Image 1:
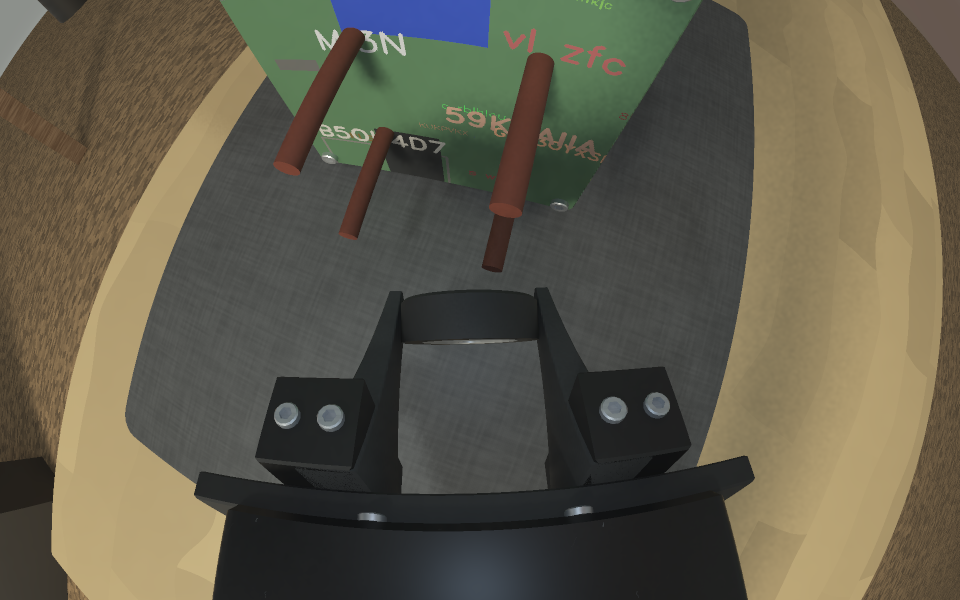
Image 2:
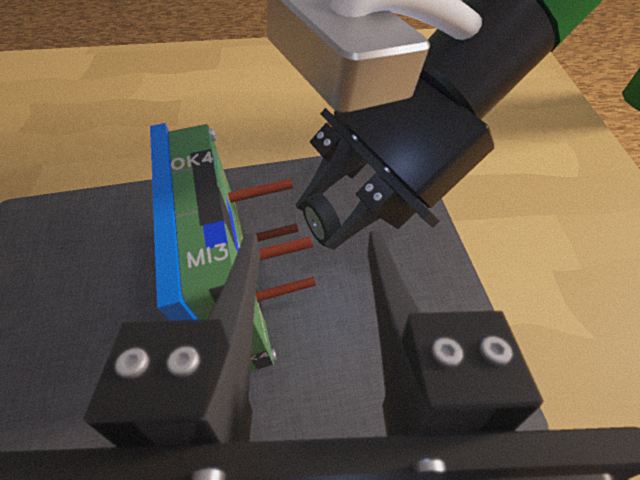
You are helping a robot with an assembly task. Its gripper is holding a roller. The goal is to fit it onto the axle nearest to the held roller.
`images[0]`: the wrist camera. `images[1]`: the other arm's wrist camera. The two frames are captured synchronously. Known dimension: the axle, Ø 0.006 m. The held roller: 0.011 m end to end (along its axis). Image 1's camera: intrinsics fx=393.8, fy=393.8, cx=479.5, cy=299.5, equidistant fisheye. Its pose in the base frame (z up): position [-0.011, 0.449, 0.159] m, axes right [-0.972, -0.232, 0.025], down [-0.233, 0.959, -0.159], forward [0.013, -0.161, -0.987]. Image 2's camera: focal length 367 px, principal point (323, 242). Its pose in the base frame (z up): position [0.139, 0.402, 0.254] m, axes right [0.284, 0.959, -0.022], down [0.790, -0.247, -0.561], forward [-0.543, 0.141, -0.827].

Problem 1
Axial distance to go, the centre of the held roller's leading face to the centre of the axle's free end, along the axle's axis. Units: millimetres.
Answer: 11 mm

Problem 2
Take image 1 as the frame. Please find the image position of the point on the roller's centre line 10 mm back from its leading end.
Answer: (469, 338)

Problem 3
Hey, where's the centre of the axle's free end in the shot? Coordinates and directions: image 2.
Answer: (297, 227)

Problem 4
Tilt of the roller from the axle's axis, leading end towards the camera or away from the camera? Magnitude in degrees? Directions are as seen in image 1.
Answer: 0 degrees

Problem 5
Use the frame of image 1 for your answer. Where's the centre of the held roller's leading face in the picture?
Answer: (468, 300)

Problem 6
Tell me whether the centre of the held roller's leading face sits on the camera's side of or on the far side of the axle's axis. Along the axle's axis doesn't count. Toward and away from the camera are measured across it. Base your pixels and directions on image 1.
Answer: camera's side

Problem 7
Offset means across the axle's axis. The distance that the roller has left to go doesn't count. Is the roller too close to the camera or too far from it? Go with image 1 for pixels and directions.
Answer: Too close

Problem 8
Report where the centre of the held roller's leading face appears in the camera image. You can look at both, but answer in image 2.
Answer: (314, 223)

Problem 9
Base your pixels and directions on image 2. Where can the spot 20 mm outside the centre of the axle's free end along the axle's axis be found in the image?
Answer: (325, 220)

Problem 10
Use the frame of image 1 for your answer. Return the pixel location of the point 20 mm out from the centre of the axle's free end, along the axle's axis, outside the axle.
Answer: (475, 338)

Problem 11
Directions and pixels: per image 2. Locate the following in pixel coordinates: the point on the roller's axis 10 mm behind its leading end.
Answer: (327, 217)

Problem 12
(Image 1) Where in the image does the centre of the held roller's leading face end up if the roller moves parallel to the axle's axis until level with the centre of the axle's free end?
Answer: (478, 261)

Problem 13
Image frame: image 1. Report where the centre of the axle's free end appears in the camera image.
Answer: (491, 269)

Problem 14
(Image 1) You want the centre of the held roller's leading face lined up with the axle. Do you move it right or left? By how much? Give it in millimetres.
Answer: right, 4 mm

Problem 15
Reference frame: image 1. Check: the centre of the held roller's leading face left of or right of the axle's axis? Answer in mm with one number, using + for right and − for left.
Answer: -4

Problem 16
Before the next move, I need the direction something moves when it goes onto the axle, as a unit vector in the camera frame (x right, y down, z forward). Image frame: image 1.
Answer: [0.23, -0.96, 0.16]

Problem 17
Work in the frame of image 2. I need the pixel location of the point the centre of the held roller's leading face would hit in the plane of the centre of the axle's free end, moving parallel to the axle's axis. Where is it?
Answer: (298, 227)

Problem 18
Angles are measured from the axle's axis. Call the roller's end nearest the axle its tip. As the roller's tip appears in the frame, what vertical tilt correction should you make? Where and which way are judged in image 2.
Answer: Tip tilted up
